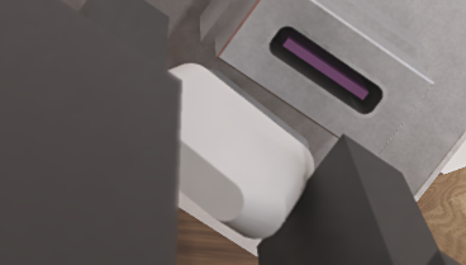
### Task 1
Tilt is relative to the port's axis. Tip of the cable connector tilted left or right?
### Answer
Right
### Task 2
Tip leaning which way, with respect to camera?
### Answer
Away from the camera.
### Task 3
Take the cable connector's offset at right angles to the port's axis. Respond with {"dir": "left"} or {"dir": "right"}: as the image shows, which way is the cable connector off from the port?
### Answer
{"dir": "left"}
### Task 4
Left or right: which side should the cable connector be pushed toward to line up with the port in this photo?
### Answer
right
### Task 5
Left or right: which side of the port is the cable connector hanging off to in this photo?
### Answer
left
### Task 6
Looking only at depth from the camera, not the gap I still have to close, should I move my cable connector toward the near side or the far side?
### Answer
Toward the near side.
